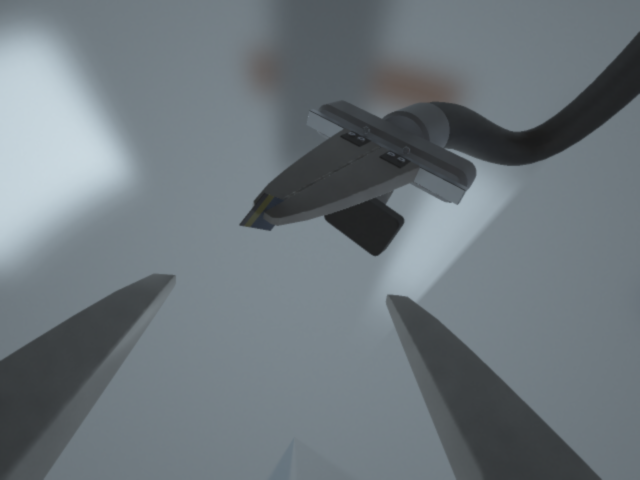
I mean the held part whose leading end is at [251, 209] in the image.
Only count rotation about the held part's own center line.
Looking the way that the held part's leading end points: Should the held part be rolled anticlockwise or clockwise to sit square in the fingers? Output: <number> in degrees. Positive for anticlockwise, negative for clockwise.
-9
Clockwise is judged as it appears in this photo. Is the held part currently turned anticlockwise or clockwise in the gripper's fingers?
clockwise
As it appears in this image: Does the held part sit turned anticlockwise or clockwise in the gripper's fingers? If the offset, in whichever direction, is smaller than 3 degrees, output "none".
clockwise
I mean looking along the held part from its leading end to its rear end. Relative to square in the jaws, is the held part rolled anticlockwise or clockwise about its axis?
clockwise
